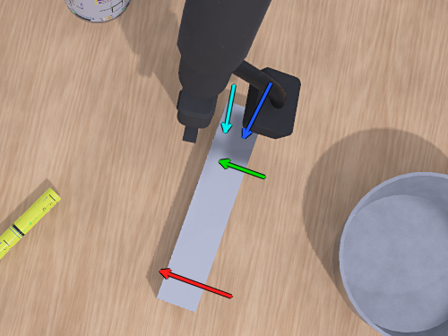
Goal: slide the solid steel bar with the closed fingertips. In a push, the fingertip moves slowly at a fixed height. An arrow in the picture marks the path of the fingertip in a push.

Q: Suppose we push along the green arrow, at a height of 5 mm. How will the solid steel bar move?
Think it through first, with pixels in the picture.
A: The push goes from [264, 177] to [220, 161].
In the picture, it goes mostly left.
The center of mass is at [210, 206].
The push's line passes above the center of mass.
Pushing left, above the center of mass, turns it counterclockwise.
Answer: It slides, and turns counterclockwise by about 20° (seen from above).
